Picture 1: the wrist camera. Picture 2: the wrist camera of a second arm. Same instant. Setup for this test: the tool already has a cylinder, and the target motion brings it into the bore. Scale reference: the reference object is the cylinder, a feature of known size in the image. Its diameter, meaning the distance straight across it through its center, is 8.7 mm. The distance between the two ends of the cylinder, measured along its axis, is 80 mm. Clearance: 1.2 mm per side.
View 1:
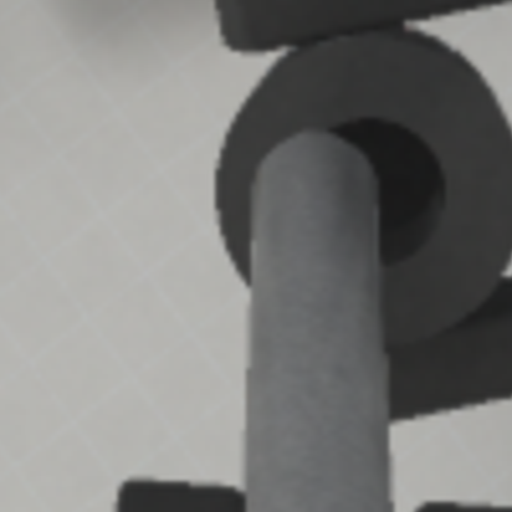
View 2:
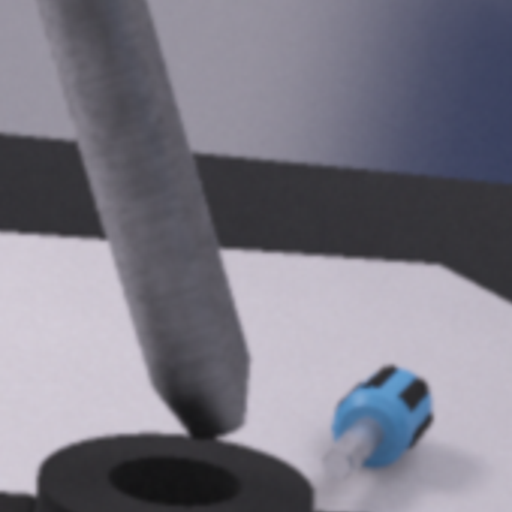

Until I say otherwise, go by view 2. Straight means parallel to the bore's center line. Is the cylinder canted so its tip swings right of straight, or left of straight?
Right
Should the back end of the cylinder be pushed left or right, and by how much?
Right, 19.4°
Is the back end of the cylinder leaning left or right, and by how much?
Left, 19.4°
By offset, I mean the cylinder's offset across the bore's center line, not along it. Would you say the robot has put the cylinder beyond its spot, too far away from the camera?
Yes
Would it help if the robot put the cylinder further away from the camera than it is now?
No
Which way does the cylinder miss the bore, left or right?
right
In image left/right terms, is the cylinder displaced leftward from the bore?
No
